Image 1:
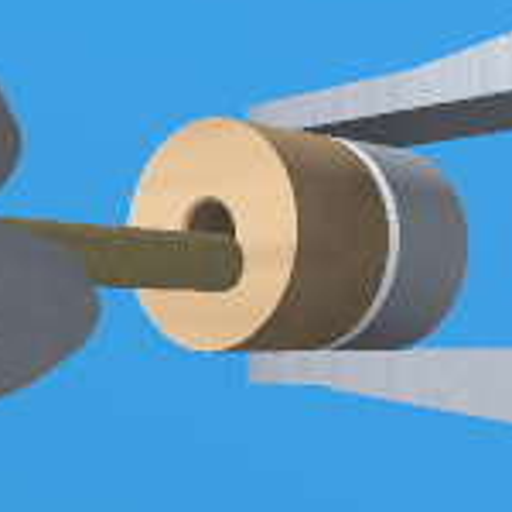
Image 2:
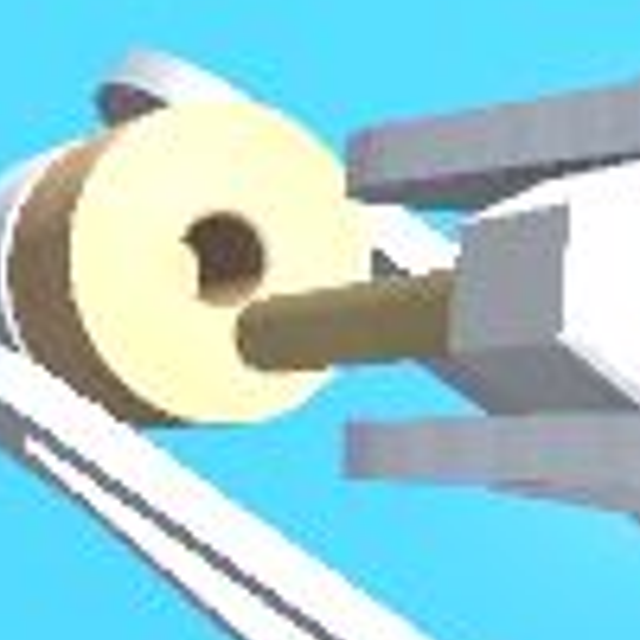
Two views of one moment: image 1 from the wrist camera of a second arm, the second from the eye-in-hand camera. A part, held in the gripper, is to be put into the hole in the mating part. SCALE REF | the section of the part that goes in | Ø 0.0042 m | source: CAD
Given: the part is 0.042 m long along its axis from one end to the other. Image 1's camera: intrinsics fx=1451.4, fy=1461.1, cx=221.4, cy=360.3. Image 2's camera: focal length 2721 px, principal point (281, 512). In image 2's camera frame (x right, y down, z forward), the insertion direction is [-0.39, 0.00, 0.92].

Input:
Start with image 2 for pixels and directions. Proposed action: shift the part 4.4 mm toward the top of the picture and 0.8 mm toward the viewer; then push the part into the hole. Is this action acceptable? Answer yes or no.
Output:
Yes. It's already straight, so go ahead.
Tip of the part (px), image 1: (222, 263)
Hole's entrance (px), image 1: (207, 234)
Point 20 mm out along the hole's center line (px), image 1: (3, 216)
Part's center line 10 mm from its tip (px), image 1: (125, 257)
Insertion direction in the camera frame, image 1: [0.67, 0.00, 0.74]
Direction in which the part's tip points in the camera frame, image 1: [0.67, -0.01, 0.74]
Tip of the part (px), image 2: (269, 335)
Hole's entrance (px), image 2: (224, 261)
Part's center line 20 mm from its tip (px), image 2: (431, 315)
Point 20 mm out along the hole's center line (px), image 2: (379, 228)
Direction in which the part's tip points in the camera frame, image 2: [-0.39, -0.01, 0.92]
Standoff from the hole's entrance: 2.4 mm
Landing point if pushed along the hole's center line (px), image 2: (252, 337)
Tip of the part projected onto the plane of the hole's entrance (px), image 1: (243, 264)
